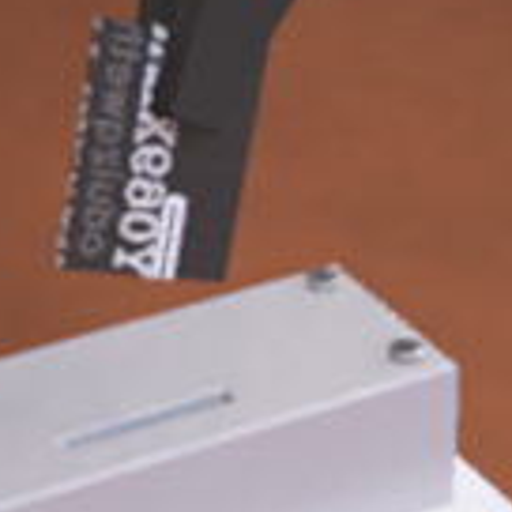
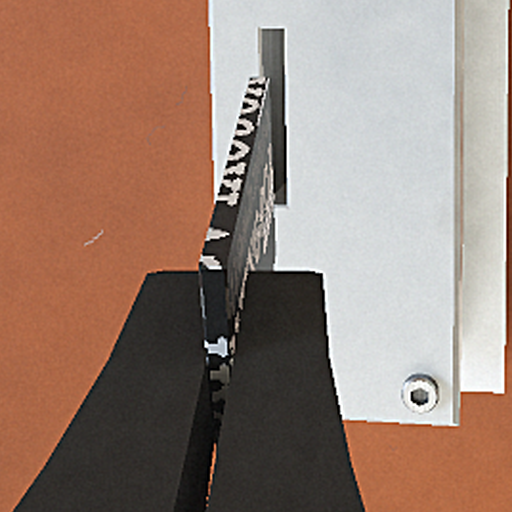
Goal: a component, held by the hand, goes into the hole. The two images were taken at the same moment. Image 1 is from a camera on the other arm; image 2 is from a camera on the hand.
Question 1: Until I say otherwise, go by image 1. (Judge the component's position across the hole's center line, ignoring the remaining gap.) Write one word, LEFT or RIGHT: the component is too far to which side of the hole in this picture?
RIGHT

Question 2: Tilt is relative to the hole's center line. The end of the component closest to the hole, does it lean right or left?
It leans left.

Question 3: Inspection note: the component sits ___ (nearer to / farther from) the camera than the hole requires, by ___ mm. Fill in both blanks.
Farther from, 4 mm

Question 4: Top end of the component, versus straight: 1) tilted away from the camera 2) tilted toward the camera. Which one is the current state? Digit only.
1
